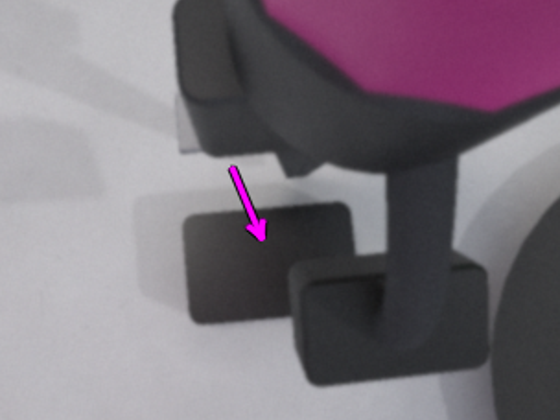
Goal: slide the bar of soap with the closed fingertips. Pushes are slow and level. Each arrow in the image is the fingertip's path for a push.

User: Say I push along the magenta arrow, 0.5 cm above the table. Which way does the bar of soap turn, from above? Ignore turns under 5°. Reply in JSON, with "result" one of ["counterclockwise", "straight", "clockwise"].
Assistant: {"result": "straight"}
